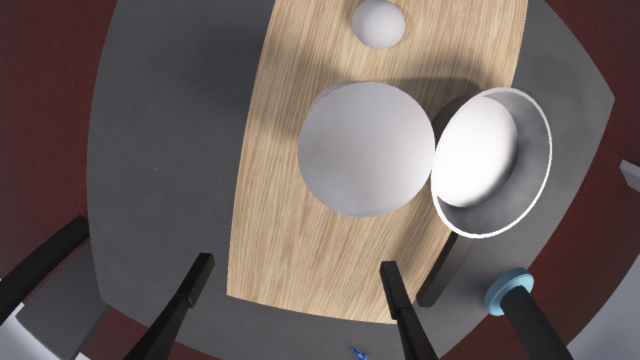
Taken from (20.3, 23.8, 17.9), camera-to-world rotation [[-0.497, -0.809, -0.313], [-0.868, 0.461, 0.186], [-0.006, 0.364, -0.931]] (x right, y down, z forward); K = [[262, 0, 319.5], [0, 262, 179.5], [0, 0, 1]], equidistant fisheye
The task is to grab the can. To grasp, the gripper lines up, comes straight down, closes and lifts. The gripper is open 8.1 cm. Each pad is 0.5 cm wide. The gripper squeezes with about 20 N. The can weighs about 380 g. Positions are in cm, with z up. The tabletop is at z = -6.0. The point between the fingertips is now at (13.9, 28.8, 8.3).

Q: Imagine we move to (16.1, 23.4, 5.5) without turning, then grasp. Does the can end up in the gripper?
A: No

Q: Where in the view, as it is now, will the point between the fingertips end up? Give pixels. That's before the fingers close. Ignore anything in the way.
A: (369, 153)

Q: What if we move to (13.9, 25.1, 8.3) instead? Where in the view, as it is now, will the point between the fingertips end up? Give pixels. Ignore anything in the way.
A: (366, 233)

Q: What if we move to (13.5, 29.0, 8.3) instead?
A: (296, 271)
